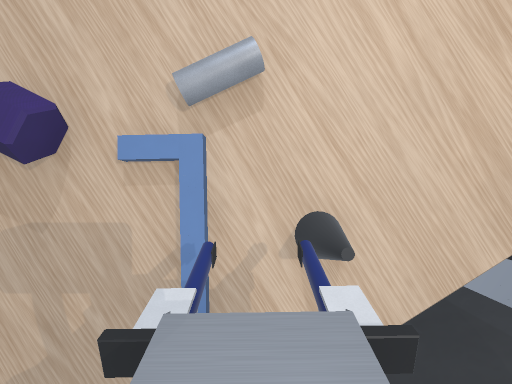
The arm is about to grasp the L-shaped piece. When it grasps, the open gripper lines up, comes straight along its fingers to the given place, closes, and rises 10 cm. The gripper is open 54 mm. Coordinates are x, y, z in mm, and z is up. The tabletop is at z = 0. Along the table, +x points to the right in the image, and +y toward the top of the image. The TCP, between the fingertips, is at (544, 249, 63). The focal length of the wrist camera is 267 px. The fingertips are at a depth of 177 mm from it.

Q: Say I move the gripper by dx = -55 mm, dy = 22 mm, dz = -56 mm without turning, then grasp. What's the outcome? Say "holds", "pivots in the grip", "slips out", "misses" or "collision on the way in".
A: holds

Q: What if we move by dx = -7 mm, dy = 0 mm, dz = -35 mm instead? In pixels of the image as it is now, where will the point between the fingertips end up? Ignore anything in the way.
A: (247, 239)

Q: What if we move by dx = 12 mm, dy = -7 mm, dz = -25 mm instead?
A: (272, 250)

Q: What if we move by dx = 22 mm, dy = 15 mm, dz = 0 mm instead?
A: (290, 226)

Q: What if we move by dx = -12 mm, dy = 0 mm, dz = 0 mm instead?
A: (239, 248)

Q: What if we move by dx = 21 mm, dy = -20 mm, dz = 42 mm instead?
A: (298, 306)

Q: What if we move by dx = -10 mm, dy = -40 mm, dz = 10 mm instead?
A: (241, 315)

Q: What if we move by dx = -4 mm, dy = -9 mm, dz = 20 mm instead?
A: (250, 270)

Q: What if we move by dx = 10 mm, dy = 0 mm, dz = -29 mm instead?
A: (270, 240)
